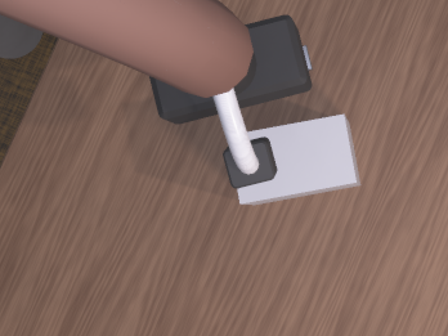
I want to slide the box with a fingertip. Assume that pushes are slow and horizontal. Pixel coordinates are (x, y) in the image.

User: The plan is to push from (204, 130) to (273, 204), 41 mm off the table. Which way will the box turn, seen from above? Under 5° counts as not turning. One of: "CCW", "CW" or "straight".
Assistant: CCW
